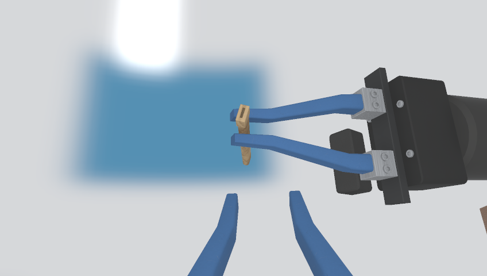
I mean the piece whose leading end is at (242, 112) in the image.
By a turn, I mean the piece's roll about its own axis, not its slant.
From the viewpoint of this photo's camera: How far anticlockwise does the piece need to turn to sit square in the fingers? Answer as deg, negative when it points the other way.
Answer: +18
